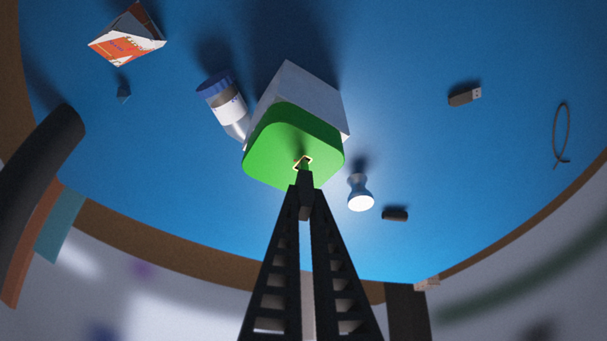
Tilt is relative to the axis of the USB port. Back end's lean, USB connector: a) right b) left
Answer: a

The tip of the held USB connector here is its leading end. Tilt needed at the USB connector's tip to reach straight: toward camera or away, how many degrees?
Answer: Toward, 12°

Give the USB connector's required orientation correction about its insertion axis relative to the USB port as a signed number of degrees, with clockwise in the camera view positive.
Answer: 21°

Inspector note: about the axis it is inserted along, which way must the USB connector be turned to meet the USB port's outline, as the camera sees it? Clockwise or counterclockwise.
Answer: clockwise
